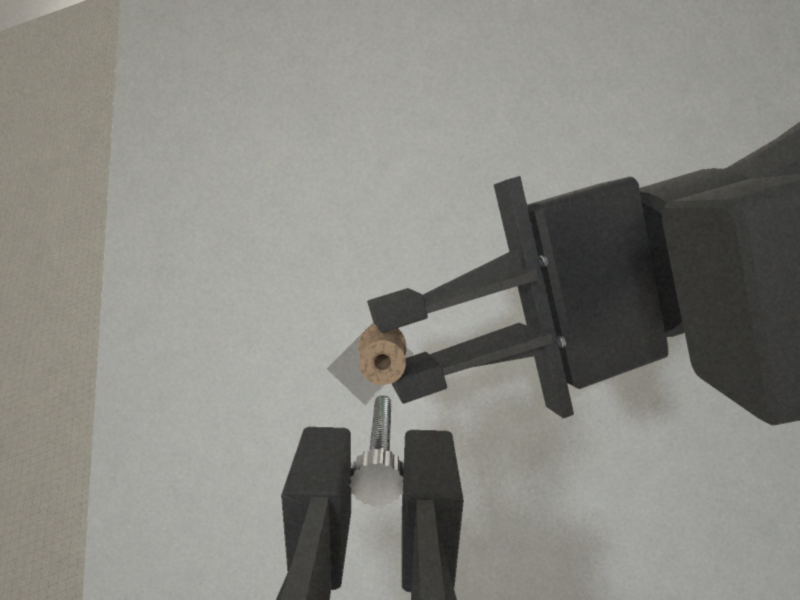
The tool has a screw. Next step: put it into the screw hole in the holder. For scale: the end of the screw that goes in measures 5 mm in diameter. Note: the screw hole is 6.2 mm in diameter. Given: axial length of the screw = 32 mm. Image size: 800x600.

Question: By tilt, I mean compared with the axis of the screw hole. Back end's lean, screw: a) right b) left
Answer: b

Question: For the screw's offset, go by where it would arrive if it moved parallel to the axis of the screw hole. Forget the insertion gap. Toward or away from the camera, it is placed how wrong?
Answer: Too far away from the camera

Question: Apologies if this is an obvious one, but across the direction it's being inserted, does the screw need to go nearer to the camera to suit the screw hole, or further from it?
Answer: nearer

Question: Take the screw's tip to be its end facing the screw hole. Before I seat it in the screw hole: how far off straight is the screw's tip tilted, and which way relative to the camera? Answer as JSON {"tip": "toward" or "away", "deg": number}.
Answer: {"tip": "toward", "deg": 11}

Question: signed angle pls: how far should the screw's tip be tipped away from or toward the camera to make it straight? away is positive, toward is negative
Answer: +11°
